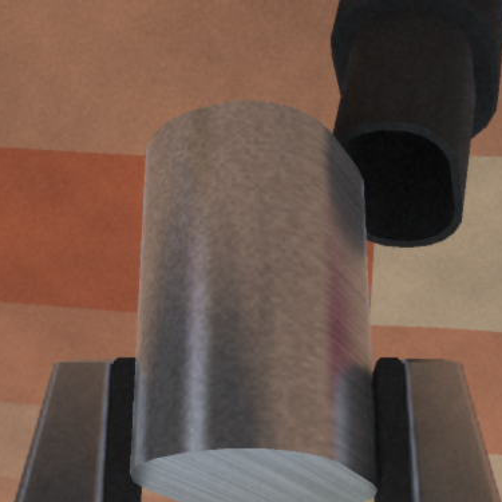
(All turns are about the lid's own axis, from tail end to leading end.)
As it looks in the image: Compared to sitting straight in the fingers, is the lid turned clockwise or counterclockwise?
Counterclockwise
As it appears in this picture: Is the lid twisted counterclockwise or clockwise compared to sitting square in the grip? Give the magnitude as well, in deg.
Counterclockwise, 26.7°
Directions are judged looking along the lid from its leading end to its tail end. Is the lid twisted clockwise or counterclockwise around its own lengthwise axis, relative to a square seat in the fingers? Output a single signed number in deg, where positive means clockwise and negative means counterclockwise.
26.7
